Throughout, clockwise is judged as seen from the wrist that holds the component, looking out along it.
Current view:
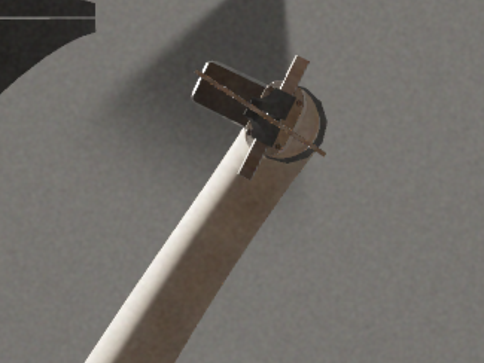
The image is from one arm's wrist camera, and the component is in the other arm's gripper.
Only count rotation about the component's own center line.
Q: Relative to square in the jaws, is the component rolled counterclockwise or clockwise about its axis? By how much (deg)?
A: 7° counterclockwise
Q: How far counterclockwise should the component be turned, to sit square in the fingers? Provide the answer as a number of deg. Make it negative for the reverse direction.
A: -7
